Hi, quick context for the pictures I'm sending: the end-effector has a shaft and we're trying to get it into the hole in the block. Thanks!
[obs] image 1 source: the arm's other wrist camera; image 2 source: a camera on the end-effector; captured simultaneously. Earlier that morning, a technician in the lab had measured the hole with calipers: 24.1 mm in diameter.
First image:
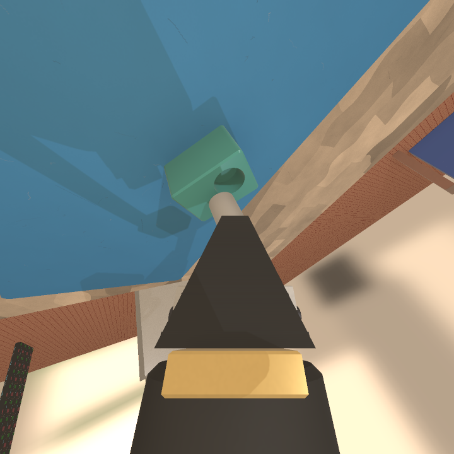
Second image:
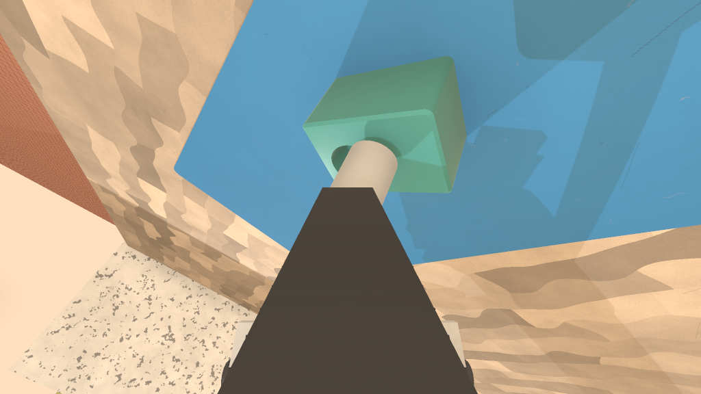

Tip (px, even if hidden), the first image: x=220, y=200
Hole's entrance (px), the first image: x=229, y=182
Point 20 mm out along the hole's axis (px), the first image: x=240, y=201
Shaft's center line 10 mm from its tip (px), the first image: x=225, y=209
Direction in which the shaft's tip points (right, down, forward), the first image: [-0.37, -0.75, 0.55]
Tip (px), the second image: x=374, y=156
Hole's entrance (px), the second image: x=356, y=166
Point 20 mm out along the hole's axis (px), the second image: x=338, y=199
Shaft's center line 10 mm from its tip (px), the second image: x=366, y=174
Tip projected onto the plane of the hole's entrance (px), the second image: x=377, y=151
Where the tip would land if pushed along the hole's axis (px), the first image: x=219, y=197
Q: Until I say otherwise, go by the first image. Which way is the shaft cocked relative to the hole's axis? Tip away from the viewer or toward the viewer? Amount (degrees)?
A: 1° away
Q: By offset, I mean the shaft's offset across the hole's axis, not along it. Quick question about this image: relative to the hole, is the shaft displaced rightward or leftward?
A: It's displaced leftward.
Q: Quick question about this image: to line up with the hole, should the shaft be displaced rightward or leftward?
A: It should be displaced rightward.
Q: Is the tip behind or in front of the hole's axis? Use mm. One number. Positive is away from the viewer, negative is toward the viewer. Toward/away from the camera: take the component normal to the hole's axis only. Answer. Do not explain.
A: 10
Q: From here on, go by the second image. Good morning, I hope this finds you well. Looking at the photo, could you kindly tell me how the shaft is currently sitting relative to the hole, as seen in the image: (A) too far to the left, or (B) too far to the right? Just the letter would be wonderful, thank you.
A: B
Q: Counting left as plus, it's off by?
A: -5 mm
